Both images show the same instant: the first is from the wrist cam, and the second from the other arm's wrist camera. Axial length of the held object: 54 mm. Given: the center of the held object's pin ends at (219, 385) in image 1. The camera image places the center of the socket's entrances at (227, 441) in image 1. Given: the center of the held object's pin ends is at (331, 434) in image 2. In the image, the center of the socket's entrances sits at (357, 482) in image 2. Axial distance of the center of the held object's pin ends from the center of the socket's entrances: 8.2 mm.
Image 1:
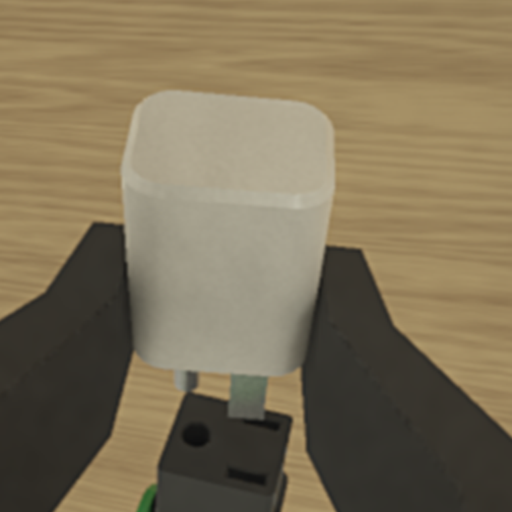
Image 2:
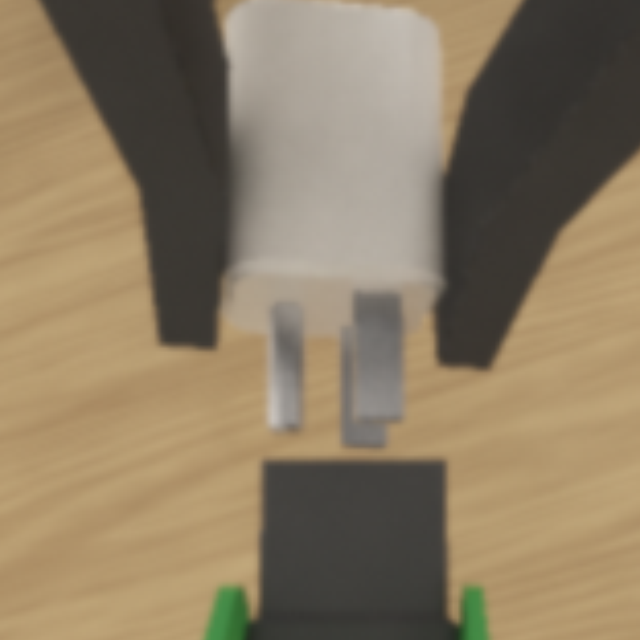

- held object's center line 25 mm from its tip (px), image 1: (224, 290)
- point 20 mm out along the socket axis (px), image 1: (236, 369)
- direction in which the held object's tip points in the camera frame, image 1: [-0.09, 0.65, 0.75]
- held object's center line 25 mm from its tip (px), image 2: (330, 252)
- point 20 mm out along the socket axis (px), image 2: (358, 331)
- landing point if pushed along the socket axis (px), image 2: (331, 495)
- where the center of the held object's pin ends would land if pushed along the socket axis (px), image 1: (216, 413)
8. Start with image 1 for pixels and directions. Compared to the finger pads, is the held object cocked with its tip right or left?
right
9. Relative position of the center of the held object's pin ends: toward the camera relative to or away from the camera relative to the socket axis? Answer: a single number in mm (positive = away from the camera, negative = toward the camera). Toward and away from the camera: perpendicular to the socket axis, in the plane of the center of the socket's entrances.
6
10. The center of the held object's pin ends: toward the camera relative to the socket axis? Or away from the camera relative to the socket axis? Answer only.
away
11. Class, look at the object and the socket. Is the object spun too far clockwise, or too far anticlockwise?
anticlockwise
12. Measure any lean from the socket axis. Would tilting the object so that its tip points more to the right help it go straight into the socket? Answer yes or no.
no
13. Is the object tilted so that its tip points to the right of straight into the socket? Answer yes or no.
yes
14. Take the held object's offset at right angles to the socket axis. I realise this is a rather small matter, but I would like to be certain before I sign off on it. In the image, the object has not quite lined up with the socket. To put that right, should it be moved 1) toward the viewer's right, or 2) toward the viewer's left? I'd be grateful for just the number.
1
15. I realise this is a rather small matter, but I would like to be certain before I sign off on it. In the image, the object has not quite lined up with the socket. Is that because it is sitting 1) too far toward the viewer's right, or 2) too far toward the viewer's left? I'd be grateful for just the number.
2
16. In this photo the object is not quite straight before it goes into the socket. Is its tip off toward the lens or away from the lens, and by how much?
Away from the lens, 3°
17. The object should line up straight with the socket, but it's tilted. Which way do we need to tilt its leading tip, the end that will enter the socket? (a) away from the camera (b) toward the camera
b
